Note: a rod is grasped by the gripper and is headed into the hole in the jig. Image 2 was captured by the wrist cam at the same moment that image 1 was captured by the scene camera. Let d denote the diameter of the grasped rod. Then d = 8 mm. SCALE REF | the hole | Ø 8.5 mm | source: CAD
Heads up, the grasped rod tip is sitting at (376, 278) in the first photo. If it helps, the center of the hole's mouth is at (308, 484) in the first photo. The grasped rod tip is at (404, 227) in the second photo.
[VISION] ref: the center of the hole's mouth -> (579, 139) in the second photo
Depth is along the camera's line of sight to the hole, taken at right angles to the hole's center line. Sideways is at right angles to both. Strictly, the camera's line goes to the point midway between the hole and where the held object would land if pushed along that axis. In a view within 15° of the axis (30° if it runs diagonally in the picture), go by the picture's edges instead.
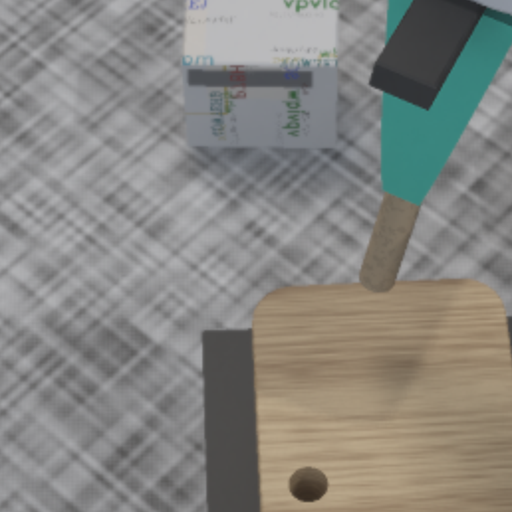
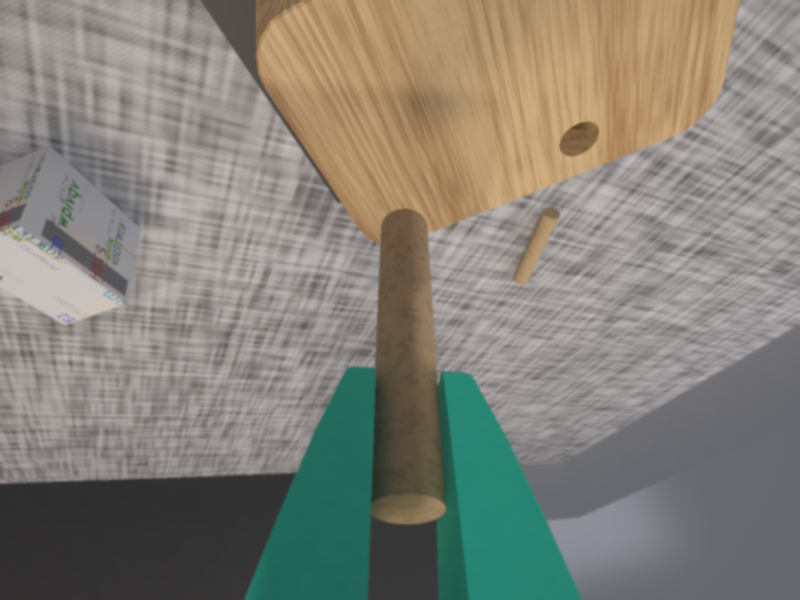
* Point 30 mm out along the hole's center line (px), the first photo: (308, 415)
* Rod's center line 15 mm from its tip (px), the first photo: (391, 233)
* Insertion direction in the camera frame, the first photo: [0.01, 0.58, 0.81]
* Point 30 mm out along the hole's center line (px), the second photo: (646, 242)
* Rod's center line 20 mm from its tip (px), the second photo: (405, 313)
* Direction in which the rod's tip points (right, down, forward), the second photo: [0.00, -0.72, 0.70]
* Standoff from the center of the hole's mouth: 21 mm
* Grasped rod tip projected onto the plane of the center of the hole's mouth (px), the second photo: (384, 151)
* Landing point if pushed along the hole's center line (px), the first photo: (373, 330)
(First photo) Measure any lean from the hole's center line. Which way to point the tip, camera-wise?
Away from the camera.
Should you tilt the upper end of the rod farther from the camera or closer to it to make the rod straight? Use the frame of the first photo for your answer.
closer
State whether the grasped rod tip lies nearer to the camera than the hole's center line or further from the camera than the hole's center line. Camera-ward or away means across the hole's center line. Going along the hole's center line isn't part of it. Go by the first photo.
Further
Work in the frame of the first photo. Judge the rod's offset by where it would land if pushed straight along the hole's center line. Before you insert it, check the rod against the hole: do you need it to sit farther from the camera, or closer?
Closer
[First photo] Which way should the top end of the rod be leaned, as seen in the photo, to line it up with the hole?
Left
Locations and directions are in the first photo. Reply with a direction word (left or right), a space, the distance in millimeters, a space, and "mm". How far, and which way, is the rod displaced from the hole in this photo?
right 13 mm
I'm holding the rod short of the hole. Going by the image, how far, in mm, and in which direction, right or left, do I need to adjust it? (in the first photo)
13 mm, left
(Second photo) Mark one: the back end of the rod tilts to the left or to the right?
left
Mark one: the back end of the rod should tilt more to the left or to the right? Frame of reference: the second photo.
right
